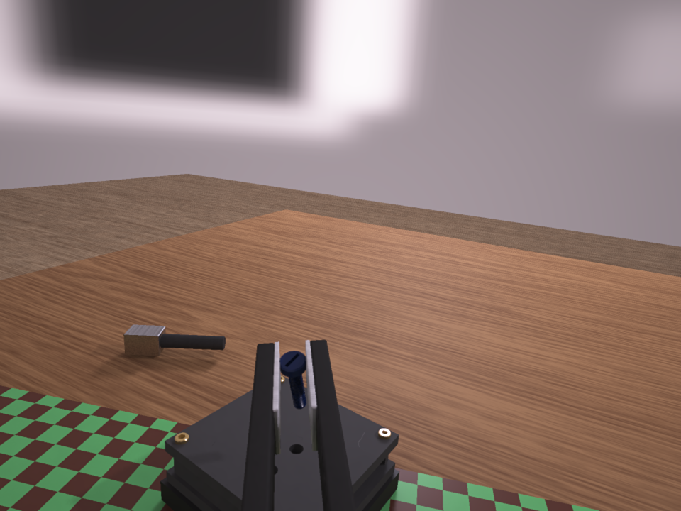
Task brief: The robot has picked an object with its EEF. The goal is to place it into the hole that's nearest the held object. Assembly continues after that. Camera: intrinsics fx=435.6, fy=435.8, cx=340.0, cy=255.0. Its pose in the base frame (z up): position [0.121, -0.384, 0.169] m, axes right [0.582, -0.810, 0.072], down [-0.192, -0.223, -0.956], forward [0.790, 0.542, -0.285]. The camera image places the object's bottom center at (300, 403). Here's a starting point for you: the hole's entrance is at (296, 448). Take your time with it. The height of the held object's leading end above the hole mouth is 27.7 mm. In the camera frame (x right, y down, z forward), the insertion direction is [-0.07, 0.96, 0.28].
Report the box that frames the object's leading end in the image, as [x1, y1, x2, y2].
[293, 398, 306, 409]
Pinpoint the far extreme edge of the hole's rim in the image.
(296, 443)
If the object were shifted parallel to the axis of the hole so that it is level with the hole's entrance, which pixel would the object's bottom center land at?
(297, 454)
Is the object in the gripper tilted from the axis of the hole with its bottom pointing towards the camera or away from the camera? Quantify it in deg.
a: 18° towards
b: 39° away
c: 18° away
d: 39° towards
c
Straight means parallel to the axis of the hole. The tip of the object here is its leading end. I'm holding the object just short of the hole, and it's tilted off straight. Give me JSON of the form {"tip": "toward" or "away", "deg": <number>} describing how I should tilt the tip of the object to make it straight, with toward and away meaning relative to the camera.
{"tip": "toward", "deg": 18}
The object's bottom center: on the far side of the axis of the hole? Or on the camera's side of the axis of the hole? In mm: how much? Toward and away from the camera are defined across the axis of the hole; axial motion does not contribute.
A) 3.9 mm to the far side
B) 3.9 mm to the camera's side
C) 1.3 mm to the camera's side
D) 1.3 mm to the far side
B
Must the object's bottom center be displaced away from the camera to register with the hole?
Yes
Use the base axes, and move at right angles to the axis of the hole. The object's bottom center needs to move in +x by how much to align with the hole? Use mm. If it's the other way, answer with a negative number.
2.7
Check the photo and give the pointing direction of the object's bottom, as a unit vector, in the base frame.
[0.33, 0.08, -0.94]
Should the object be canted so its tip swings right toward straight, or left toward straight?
Left
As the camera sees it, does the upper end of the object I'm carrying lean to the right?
No
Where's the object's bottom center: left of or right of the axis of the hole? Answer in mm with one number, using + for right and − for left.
0.6
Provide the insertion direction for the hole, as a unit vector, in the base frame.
[0.00, 0.00, -1.00]
